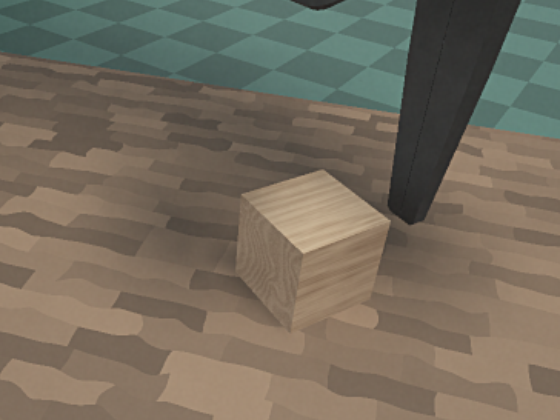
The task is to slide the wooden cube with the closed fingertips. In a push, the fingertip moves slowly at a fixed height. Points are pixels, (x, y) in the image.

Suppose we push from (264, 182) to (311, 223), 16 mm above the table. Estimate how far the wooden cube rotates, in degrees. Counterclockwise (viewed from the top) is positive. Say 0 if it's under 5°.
-16
